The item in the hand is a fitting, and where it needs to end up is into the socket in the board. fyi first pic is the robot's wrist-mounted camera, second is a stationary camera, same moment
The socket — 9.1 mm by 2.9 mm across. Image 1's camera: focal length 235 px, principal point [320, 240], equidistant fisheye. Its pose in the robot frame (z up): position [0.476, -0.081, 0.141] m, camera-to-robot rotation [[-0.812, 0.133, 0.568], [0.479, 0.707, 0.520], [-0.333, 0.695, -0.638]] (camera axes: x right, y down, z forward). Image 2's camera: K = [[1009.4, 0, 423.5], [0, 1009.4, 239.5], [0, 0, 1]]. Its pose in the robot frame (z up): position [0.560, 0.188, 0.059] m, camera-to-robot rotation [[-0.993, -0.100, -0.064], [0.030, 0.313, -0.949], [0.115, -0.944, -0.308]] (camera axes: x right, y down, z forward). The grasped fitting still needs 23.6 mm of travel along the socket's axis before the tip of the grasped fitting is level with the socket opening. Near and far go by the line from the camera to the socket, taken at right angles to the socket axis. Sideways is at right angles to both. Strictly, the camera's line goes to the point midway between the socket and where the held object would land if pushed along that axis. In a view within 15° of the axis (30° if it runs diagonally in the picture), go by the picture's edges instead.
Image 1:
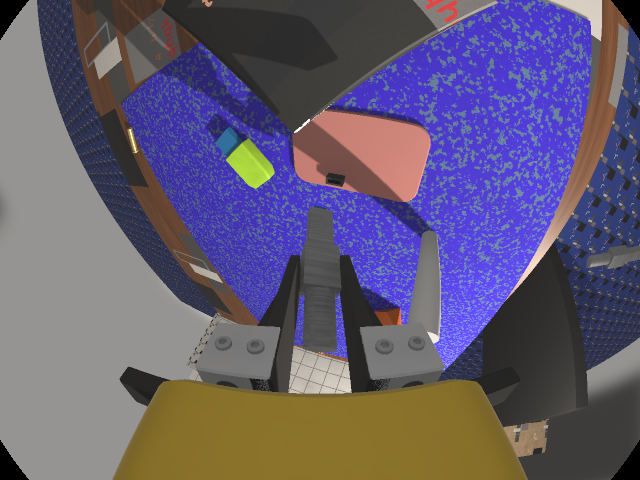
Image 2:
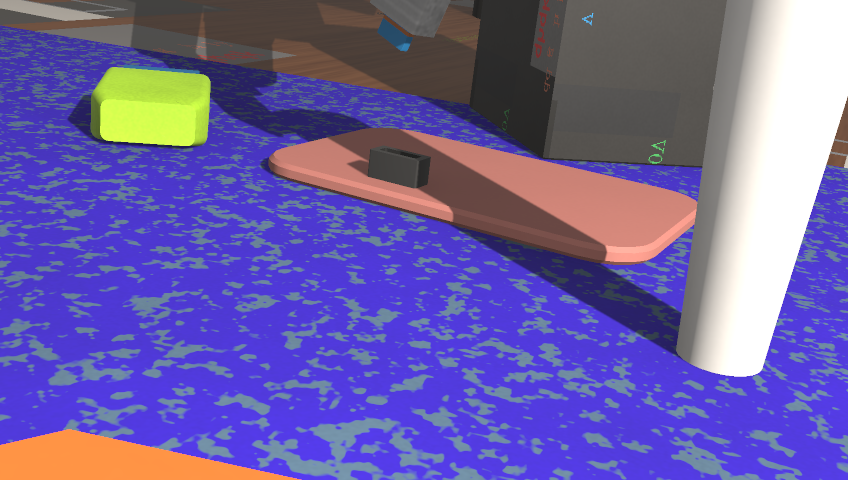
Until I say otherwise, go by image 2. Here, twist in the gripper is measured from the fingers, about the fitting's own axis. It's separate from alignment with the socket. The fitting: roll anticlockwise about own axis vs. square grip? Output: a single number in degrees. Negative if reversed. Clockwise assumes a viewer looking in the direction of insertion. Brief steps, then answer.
Across its tip, its midline runs from [379, 32] to [404, 51]
Square in the fingers, that would run from [376, 32] to [407, 51]
So it's rolled about 15° clockwise
Final answer: -15
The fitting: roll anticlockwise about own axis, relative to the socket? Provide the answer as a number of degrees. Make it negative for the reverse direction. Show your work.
Across its tip, its midline runs from [379, 32] to [404, 51]
Matched to the socket, that would run from [376, 32] to [407, 51]
So it's rolled about 15° clockwise
Final answer: -15
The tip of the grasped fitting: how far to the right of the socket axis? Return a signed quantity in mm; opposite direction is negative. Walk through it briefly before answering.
Tip at [391, 42], socket at [400, 153]
Gap along the axis ≈ 23.6 mm
Pushed straight in, it lands at [379, 154]
Its miss has a component of 20.3 px to the left
Scale that way ≈ 4.72 px/mm
Offset = 20.3 / 4.72 = 4.3 mm
Final answer: -4.3
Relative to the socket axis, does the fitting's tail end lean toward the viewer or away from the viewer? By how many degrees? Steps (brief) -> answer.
If it were straight, the fitting would be seen about 83° from end-on
It's seen about 74° from end-on
Its tail end leans 83 - 74 = 9° toward the viewer, so its tip points away from the viewer
Final answer: 9 degrees toward
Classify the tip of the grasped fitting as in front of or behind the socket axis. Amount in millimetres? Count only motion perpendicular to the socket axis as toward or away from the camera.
3.7 mm in front
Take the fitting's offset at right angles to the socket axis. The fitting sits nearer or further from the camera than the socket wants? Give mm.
Nearer, 3.7 mm.
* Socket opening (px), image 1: [334, 181]
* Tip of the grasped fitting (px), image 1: [319, 207]
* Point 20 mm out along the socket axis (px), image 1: [324, 198]
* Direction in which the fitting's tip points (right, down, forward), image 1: [0.00, -0.73, 0.69]
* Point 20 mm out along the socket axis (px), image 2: [410, 59]
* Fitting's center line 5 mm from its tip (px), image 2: [401, 19]
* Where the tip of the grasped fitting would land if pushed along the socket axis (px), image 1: [331, 187]
